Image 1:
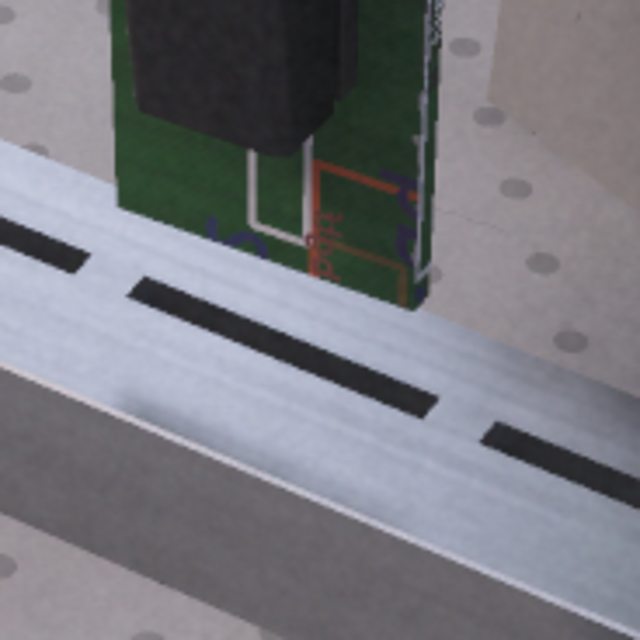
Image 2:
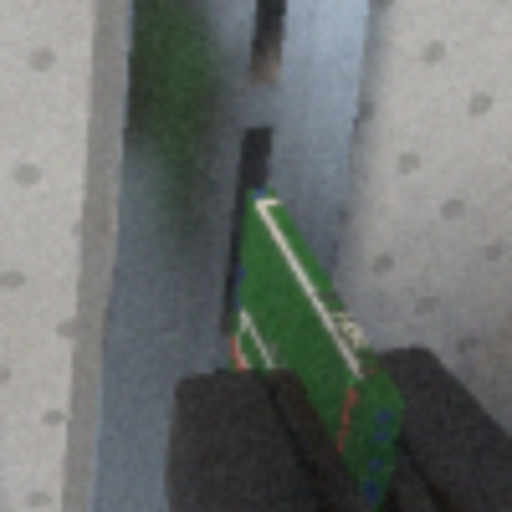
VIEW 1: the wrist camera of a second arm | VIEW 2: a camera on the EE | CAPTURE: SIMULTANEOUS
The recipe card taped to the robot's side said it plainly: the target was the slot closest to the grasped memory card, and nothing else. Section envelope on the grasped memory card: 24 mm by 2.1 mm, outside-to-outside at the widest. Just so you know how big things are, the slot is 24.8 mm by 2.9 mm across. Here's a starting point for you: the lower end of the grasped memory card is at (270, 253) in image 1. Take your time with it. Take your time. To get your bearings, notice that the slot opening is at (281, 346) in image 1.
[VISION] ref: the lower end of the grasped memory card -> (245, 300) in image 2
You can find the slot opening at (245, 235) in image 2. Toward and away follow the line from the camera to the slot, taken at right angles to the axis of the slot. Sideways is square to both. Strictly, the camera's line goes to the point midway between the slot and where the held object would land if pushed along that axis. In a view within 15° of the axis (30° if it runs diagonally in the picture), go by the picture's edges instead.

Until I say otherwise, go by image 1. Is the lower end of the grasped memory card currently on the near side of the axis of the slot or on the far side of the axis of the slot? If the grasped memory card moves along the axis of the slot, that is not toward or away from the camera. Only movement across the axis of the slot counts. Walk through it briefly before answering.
Image 1: leading end at (270, 253), slot at (281, 346)
Image 2: leading end at (245, 300), slot at (245, 235)
Let g be the gap along the axis, d the offset away from image 1's camera, and s the offset to the right in image 1
s ≈ -1.3 mm
In image 1 it looks 6.3 mm out along the axis: 0.77 g + 0.64 d = 6.3
In image 2 it looks -2.4 mm across the axis (right is positive): 1.0 d + 0.04 s = -2.4
Solving: g = 10.1 mm, d = -2.3 mm
Final answer: near side
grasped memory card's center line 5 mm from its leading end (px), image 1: (270, 192)
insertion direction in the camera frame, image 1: [-0.02, 0.59, 0.80]
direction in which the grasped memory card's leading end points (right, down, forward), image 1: [0.04, 0.62, 0.78]
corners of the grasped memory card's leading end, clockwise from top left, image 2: (246, 188), (270, 186), (244, 402), (221, 405)
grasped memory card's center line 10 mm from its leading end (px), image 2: (278, 363)
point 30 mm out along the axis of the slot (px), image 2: (345, 441)
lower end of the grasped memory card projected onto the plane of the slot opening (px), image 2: (217, 238)
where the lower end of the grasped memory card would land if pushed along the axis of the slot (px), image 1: (262, 366)
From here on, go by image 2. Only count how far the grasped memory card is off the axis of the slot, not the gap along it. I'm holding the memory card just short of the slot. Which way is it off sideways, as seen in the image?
Left.
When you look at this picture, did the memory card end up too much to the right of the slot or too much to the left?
left
